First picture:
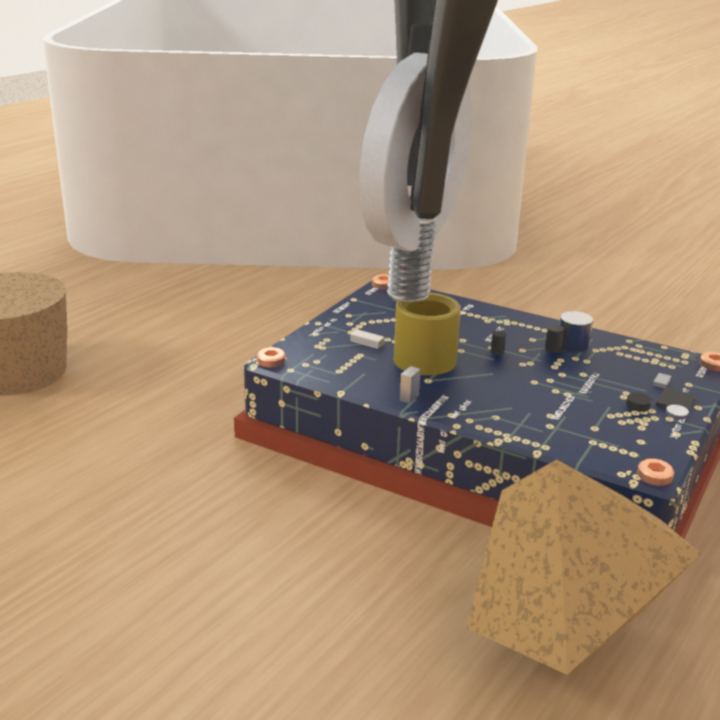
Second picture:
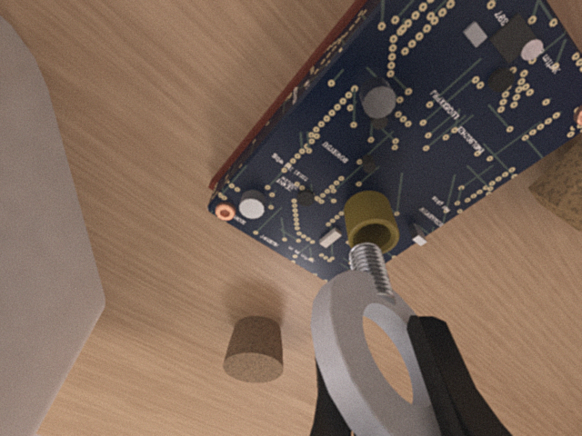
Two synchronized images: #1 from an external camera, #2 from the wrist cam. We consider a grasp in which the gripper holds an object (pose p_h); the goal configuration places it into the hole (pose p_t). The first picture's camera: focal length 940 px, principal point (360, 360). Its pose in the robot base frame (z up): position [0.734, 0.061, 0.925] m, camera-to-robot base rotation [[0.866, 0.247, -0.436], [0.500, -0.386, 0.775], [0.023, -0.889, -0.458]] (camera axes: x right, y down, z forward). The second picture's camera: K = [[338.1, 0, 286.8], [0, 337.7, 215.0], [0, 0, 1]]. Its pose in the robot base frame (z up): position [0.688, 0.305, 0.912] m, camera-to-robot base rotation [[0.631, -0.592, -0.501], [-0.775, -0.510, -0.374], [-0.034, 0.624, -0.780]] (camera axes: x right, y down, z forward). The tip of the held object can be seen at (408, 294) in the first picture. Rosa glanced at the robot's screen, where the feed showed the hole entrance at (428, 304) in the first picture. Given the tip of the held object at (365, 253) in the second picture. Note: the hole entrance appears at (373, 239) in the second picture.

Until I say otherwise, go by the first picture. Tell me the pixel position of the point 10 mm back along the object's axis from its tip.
(411, 254)
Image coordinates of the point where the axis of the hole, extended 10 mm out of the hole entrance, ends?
(430, 264)
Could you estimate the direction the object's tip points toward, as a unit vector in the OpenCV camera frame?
[-0.05, 0.89, 0.46]
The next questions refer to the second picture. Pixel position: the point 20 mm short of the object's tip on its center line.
(377, 307)
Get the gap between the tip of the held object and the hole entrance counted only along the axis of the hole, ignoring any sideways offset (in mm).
1.8
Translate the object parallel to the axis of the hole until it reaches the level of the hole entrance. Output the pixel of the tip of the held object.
(364, 249)
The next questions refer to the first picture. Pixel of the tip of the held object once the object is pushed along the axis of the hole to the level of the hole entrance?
(408, 301)
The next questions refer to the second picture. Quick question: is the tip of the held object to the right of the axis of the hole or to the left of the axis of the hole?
Left
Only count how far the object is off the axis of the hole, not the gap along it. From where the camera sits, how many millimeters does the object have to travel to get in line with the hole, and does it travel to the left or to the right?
3.5 mm, to the right
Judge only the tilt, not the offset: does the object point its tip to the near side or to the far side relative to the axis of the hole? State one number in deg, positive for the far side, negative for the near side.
1
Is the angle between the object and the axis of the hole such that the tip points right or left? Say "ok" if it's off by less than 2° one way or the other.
ok
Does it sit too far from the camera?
Yes.
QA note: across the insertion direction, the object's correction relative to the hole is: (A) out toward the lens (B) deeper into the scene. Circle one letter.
A
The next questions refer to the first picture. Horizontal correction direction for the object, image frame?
right
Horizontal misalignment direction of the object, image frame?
left
